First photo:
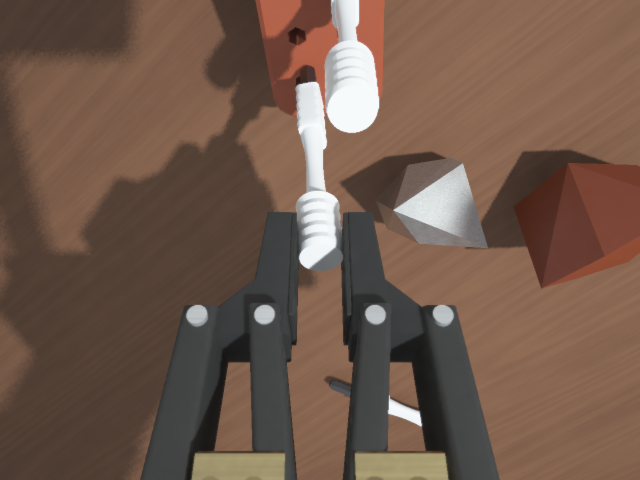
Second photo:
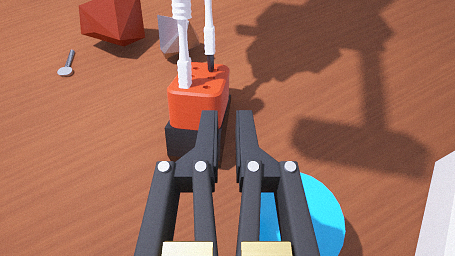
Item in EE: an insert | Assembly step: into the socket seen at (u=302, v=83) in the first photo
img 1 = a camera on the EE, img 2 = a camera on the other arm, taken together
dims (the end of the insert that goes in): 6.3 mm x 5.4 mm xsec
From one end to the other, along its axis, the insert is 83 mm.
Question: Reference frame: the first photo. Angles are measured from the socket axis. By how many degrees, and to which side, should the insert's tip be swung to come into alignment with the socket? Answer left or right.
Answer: 3 degrees, right
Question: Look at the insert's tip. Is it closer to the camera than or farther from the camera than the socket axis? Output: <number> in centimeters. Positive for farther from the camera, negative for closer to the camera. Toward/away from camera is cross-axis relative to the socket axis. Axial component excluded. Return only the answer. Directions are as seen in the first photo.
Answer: -0.62
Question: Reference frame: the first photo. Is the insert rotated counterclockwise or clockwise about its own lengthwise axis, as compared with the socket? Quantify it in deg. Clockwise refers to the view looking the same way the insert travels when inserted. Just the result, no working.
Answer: Counterclockwise, 6 degrees
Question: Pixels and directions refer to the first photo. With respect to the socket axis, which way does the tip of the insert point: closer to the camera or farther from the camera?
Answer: Closer
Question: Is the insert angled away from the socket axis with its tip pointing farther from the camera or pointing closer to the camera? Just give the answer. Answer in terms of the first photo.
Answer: Closer
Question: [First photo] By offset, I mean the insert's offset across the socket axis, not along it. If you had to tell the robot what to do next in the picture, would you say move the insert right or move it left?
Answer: I'd say move it left.
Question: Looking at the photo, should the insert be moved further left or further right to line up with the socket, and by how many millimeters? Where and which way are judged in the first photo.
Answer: Further left, 1.7 mm
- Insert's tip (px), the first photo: (307, 69)
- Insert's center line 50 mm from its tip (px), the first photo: (314, 168)
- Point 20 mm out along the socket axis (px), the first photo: (301, 117)
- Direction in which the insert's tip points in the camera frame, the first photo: [-0.06, -0.81, 0.59]
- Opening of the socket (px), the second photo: (215, 69)
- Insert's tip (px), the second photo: (211, 71)
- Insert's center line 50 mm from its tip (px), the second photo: (208, 8)
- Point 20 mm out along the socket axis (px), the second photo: (215, 47)
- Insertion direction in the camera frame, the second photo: [-0.04, 0.84, 0.54]
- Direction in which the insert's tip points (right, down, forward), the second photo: [0.01, 0.87, 0.50]
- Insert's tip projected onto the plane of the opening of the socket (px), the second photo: (211, 71)
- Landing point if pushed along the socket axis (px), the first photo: (307, 68)
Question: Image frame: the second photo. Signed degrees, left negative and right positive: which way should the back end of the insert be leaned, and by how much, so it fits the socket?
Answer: +3°
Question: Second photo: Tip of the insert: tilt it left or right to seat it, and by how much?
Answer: Left by 3°
